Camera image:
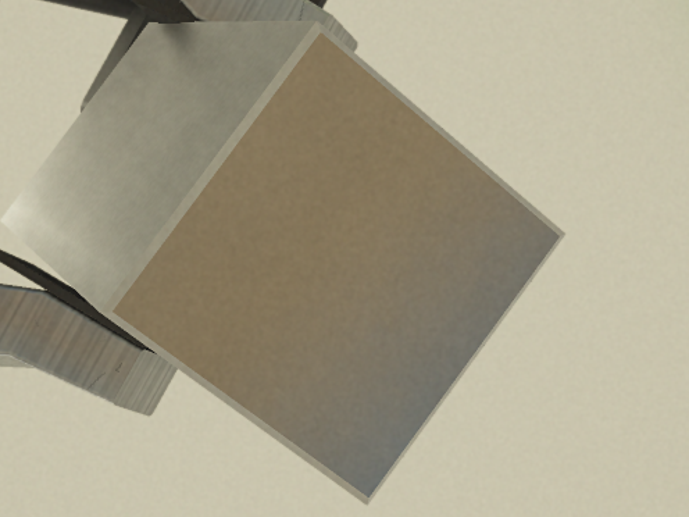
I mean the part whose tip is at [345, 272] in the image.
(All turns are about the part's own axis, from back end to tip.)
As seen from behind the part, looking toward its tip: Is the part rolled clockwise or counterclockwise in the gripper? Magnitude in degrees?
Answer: 8° counterclockwise
